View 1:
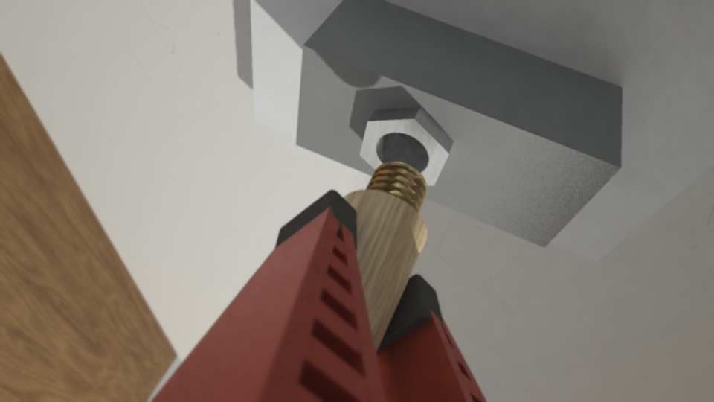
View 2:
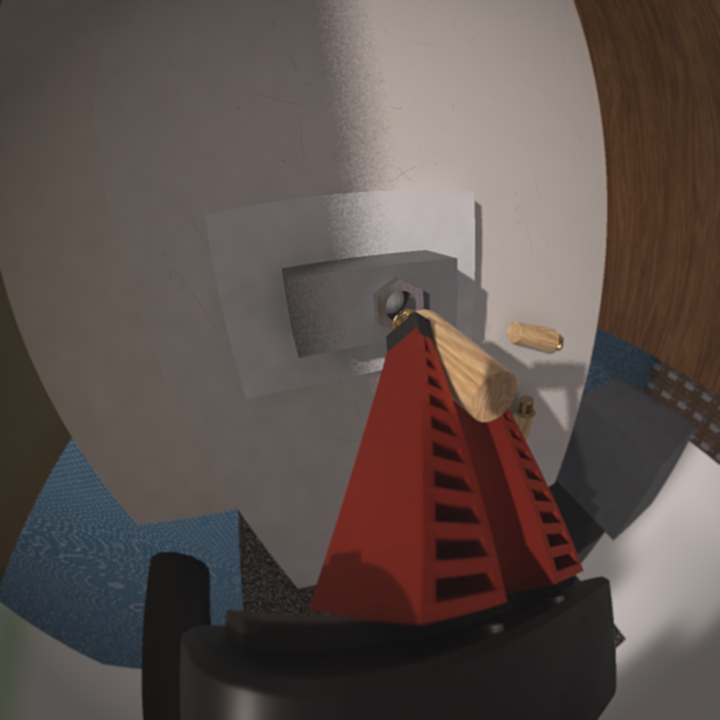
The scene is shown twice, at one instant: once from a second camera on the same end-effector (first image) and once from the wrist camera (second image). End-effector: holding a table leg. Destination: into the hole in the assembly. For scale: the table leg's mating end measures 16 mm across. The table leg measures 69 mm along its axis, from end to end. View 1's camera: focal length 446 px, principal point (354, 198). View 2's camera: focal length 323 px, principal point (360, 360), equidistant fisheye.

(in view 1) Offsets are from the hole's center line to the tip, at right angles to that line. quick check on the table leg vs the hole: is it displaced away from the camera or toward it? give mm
toward the camera, 4.5 mm
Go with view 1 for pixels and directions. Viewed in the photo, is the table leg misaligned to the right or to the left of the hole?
Right
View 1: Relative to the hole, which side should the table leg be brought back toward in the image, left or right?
Left
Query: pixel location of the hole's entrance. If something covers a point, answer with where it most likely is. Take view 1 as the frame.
(401, 154)
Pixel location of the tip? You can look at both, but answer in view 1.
(400, 181)
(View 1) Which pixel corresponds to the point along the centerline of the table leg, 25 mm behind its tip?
(368, 251)
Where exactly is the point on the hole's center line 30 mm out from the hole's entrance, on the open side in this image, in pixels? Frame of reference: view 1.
(367, 227)
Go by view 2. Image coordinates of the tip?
(406, 324)
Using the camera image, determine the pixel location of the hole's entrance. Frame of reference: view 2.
(401, 306)
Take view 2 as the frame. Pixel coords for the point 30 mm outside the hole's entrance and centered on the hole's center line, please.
(427, 325)
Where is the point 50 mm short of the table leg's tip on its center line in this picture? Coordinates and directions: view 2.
(463, 370)
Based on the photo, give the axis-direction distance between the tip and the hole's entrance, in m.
0.0142 m
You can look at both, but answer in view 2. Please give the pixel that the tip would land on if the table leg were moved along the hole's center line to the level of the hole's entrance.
(395, 315)
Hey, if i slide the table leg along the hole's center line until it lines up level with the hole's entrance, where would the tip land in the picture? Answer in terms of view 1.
(415, 148)
